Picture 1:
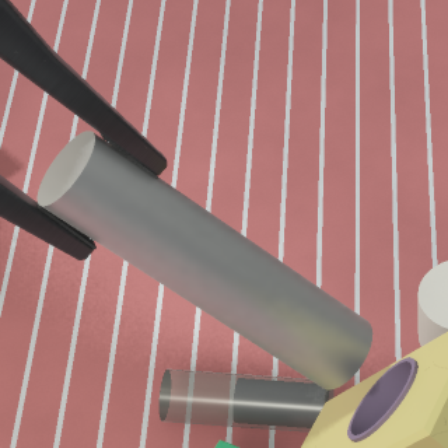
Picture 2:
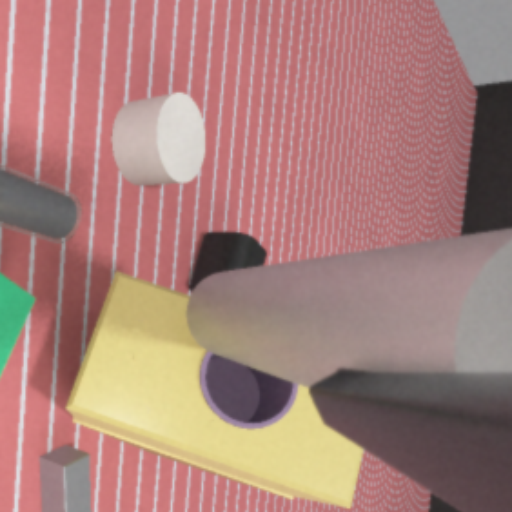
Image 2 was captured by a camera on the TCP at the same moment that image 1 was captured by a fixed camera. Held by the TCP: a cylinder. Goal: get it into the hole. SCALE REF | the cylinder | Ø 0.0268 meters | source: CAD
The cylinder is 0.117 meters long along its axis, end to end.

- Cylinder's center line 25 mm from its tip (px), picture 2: (256, 316)
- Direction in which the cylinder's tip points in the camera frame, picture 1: [0.68, 0.55, 0.48]
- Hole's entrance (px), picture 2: (249, 378)
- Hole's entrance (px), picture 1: (381, 397)
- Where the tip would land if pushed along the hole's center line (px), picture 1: (374, 378)

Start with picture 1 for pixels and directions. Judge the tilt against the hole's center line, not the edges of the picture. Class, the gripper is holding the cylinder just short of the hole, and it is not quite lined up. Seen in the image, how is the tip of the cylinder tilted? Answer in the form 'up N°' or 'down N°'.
up 4.9°

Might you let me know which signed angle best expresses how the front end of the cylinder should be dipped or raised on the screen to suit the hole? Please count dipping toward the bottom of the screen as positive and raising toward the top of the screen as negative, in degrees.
+4.9°
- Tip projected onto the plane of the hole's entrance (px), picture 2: (219, 323)

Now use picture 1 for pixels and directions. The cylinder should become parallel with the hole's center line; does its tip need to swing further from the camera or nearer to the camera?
Nearer
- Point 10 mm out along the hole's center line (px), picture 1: (357, 379)
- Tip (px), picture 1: (344, 353)
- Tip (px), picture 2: (227, 313)
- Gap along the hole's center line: 13 mm
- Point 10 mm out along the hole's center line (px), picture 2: (257, 374)

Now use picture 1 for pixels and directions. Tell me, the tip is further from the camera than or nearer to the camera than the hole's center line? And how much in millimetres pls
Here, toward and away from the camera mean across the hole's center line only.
21 mm further

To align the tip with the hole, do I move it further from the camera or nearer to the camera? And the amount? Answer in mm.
21 mm nearer
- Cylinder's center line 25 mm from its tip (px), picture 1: (289, 317)

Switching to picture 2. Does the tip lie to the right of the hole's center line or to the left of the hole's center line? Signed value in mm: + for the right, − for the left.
-9

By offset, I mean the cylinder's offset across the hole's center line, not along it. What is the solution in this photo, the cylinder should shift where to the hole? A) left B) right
B
